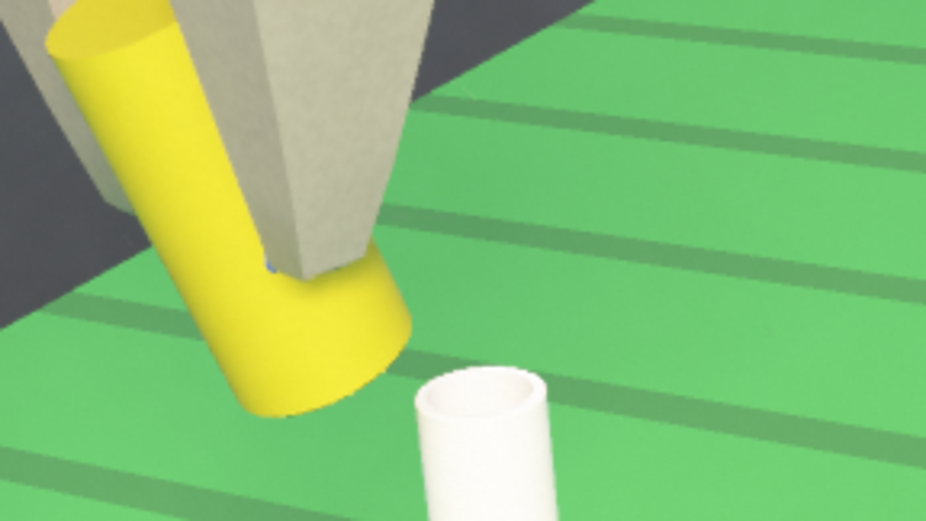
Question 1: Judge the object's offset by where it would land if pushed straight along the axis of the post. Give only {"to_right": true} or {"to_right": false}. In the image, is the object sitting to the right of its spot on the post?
{"to_right": false}
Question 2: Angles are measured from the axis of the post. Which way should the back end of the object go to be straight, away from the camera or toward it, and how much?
Away from the camera, 6 degrees.
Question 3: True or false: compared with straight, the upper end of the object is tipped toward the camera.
True
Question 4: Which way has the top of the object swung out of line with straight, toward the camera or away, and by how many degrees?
Toward the camera, 6°
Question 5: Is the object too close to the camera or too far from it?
Too far
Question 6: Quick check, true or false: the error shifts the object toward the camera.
False
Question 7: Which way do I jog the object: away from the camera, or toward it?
toward
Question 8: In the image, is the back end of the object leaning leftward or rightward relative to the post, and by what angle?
Leftward, 18°
